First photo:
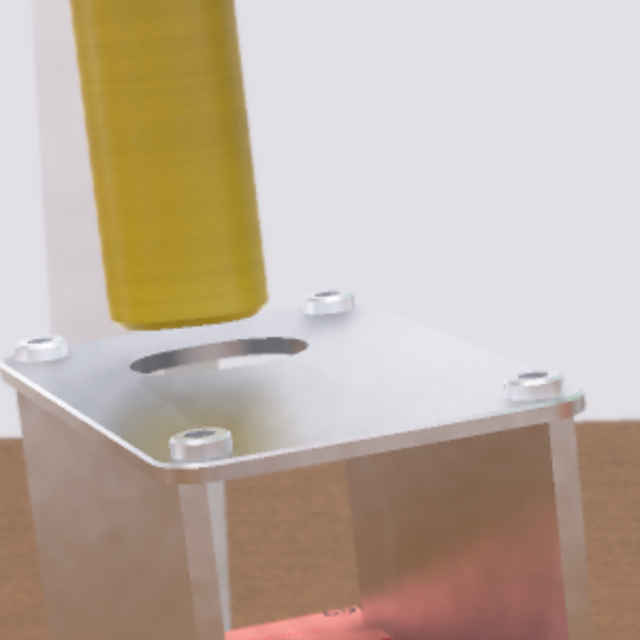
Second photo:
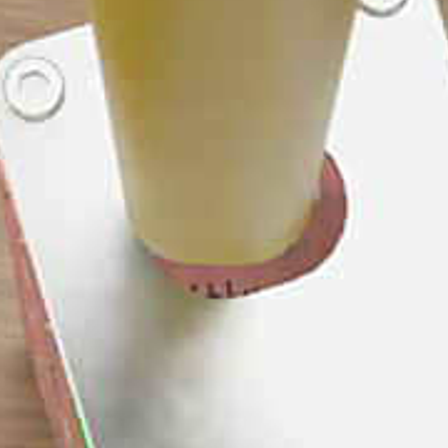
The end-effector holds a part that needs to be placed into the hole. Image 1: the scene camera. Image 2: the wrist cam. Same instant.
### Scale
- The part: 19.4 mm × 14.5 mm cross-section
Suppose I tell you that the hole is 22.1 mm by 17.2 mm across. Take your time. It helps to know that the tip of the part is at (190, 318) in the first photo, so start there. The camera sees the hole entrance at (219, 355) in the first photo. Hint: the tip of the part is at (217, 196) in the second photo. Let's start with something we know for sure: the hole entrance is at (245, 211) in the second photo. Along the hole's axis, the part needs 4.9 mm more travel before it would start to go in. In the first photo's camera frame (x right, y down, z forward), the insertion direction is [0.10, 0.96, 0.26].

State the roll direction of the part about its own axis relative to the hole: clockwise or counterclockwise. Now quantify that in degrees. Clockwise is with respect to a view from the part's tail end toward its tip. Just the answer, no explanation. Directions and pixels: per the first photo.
Clockwise, 18°
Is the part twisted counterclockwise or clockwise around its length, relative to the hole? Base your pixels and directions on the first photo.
Clockwise
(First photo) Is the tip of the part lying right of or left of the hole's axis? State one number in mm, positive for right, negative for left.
-3
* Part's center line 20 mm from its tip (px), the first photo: (170, 154)
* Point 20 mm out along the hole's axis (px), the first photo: (199, 192)
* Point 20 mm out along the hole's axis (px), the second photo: (250, 159)
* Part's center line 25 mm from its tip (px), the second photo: (219, 124)
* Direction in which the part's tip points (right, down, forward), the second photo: [-0.01, 0.00, 1.00]
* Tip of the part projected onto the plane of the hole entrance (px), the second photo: (217, 208)
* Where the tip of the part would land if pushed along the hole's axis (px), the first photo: (195, 357)
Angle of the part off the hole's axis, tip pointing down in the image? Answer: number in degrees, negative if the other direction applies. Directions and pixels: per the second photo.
0
